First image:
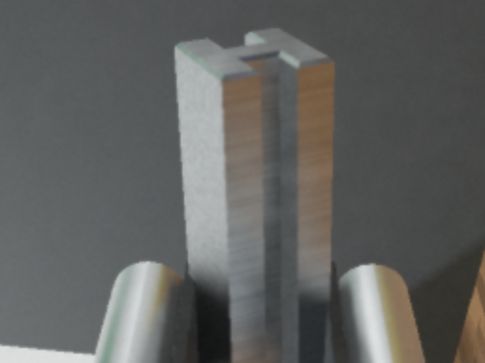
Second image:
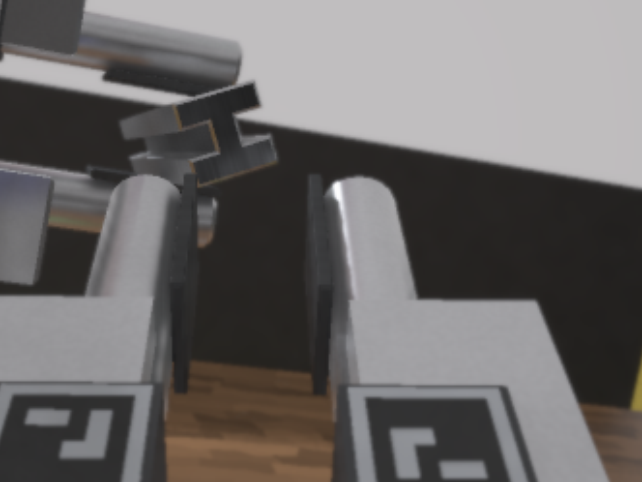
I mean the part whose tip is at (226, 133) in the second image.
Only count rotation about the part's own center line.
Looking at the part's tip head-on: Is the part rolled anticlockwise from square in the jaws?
yes

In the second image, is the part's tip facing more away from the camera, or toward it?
toward

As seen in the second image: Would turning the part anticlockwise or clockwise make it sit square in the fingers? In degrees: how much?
26° clockwise
